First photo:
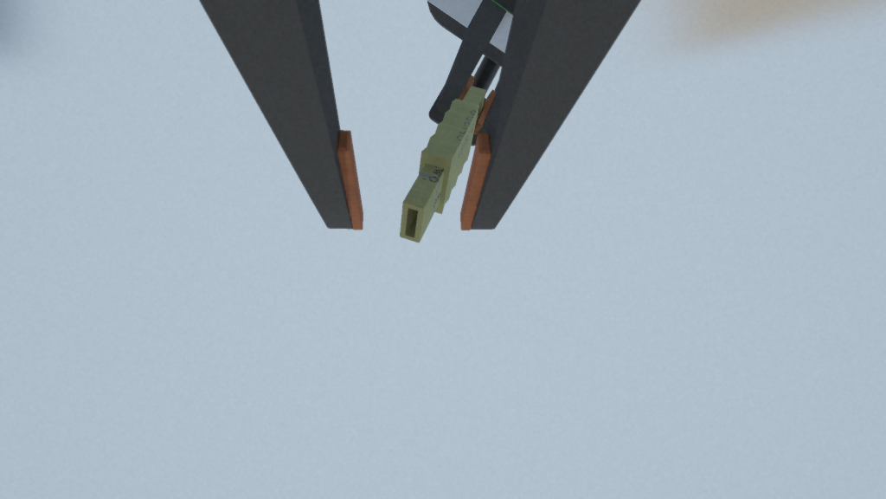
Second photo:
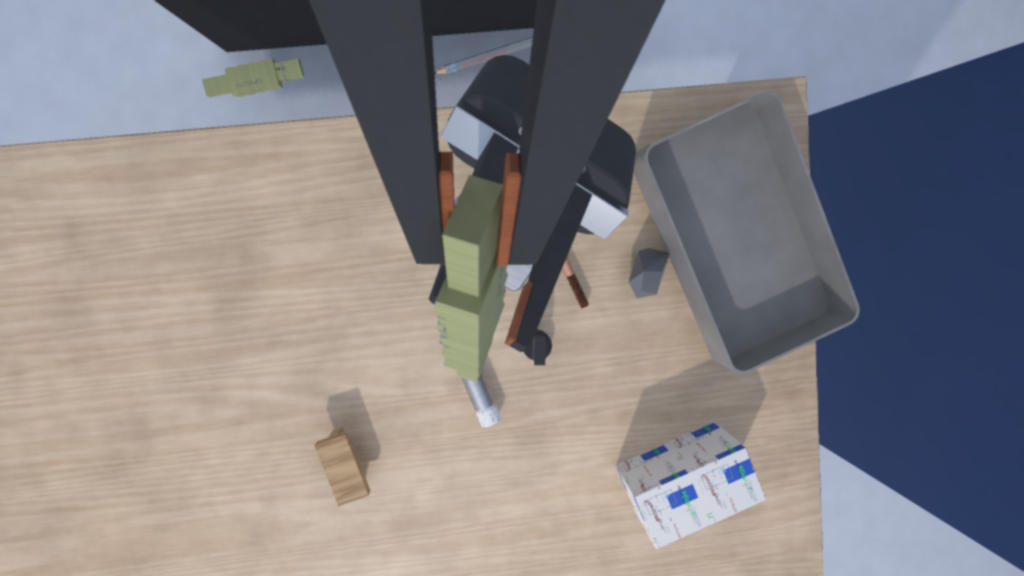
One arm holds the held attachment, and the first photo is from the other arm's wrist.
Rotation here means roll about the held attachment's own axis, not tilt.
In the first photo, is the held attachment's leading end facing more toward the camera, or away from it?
toward

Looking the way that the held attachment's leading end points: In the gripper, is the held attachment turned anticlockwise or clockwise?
clockwise

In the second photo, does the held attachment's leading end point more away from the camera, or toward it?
away
